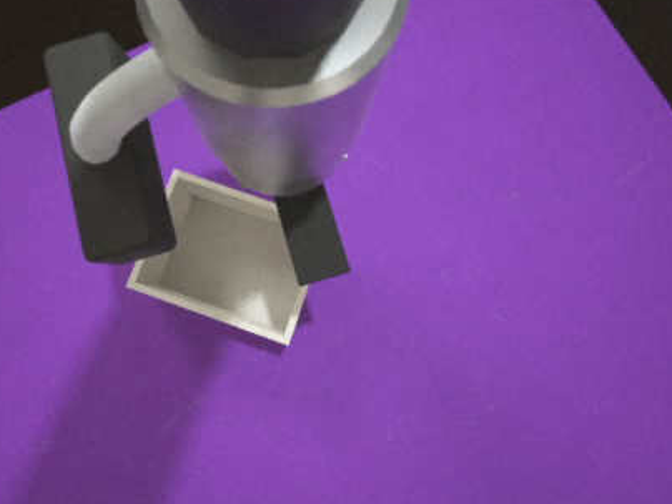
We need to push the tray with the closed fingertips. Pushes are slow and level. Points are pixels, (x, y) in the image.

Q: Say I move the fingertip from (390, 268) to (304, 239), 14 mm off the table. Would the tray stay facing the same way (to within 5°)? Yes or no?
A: No
